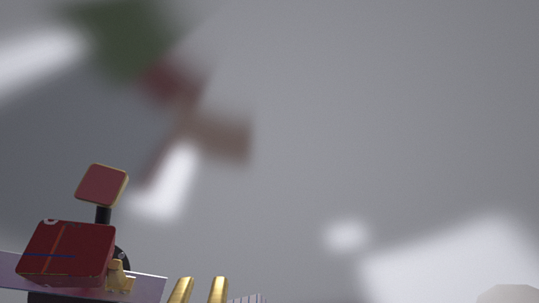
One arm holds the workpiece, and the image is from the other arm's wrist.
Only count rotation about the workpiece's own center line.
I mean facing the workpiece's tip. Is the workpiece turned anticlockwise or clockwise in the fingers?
Anticlockwise
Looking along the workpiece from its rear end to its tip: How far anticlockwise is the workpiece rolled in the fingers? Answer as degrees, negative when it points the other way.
-7.1
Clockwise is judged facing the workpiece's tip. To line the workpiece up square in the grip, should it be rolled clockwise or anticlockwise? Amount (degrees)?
Clockwise, 7.1°
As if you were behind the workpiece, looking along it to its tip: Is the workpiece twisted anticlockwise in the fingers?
No
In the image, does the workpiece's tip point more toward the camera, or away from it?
Toward
